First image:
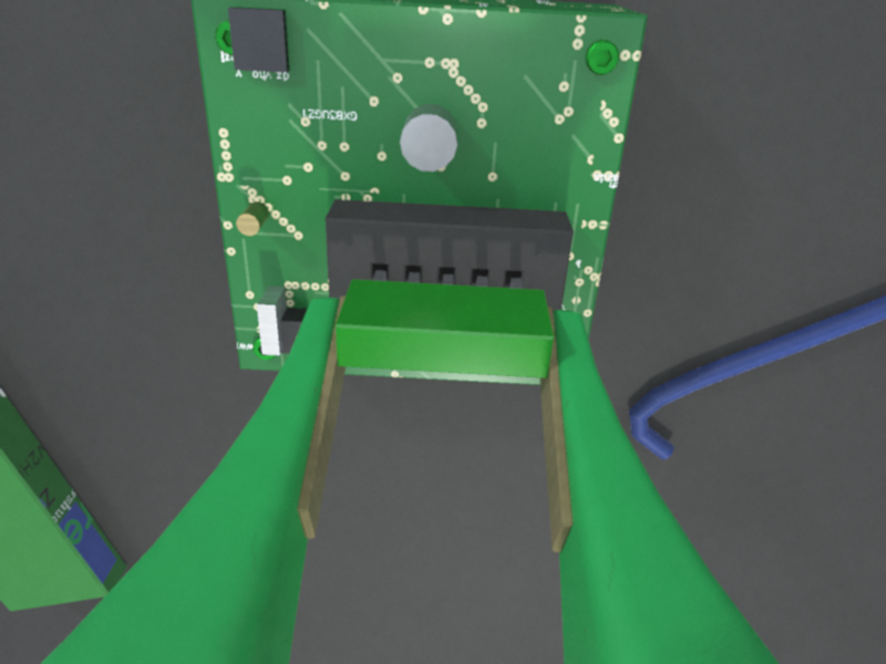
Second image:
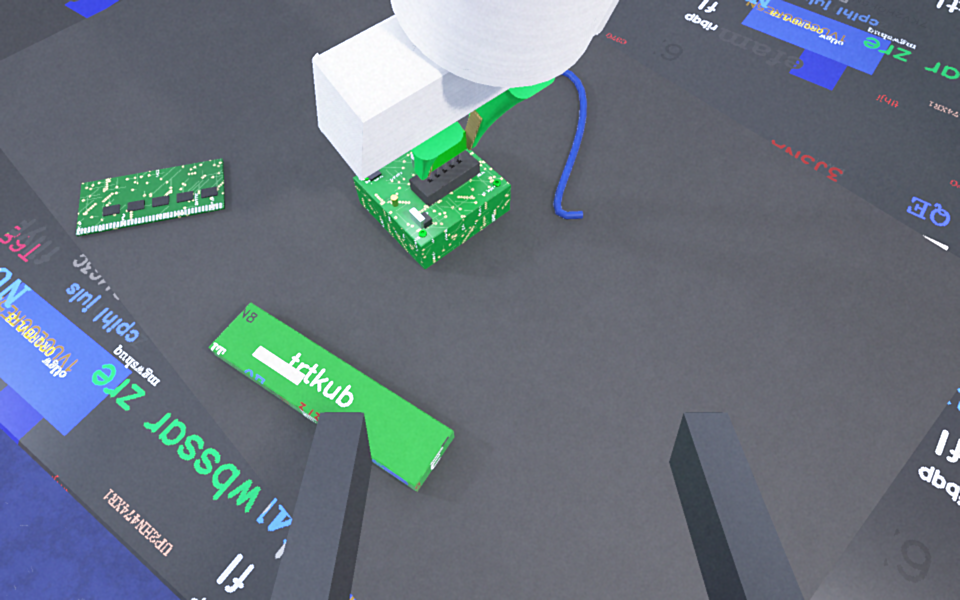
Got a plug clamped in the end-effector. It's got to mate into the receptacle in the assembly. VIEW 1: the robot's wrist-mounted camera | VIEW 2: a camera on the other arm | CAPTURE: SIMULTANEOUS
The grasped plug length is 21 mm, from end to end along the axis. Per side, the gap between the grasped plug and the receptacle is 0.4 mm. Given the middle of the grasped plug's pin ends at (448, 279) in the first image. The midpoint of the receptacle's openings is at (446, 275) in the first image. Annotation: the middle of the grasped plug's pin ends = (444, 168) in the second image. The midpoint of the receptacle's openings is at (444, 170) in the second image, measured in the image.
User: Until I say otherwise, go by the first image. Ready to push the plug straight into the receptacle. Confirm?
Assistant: Yes. It's lined up and straight, so push it straight in.
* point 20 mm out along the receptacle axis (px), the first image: (442, 343)
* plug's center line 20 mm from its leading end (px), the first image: (443, 348)
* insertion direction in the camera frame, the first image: [0.03, -0.50, 0.87]
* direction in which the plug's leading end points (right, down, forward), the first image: [0.04, -0.50, 0.87]
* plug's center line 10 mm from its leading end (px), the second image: (443, 155)
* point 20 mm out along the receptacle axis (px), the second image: (442, 144)
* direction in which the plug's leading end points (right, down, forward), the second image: [0.02, 0.49, 0.87]
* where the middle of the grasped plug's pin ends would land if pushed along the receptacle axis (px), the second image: (445, 170)
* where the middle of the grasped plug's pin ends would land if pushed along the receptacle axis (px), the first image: (448, 275)
